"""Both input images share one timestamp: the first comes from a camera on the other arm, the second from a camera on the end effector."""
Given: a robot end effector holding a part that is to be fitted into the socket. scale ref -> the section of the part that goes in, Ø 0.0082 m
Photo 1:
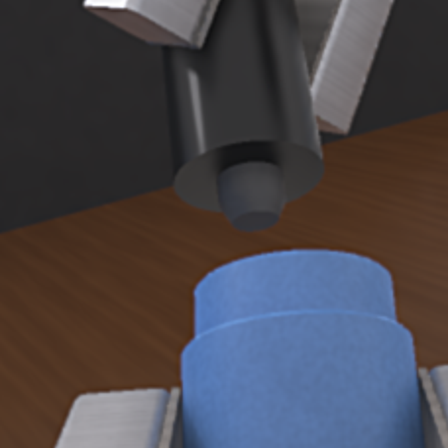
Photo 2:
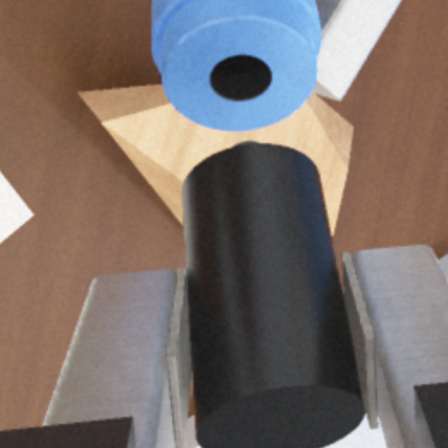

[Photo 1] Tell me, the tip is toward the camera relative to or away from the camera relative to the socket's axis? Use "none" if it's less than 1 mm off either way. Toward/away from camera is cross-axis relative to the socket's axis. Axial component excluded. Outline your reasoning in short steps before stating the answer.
Photo 1: tip at [255, 221], socket at [293, 286]
Photo 2: tip at [247, 153], socket at [240, 78]
Let g be the gap along the axis, d the offset away from photo 1's camera, and s the offset to the right in photo 1
s ≈ -3.9 mm
In photo 1 it looks 8.0 mm out along the axis: 0.94 g - 0.34 d - 0.01 s = 8.0
In photo 2 it looks -0.1 mm across the axis (right is positive): -0.77 d - 0.63 s = -0.1
Solving: g = 9.7 mm, d = 3.3 mm
=> away

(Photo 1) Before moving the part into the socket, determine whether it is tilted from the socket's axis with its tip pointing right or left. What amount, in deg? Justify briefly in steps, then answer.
Tip at [255, 221]
30 mm back along its center line: [228, 18]
If it were straight, that would be at [244, 13]
The difference has a component of 16.8 px left
At about 7.57 px/mm, that's 16.8 / 7.57 = 2.2 mm
Its tail end leans asin(2.2 / 30) = 4° that way, so its tip points right
=> right, 4 degrees

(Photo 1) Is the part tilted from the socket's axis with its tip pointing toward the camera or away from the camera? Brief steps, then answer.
Tip at [255, 221]
30 mm back along its center line: [228, 18]
If it were straight, that would be at [244, 13]
The difference has a component of 3.8 px away from the camera
At about 4.37 px/mm, that's 3.8 / 4.37 = 0.9 mm
Its tail end leans asin(0.9 / 30) = 2° that way, so its tip points toward the camera
=> toward
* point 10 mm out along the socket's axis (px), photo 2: [245, 129]
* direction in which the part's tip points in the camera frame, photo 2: [-0.16, -0.70, 0.70]
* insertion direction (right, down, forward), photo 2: [-0.14, -0.65, 0.75]
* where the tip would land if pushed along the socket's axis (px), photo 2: [242, 104]
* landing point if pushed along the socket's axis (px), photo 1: [259, 298]
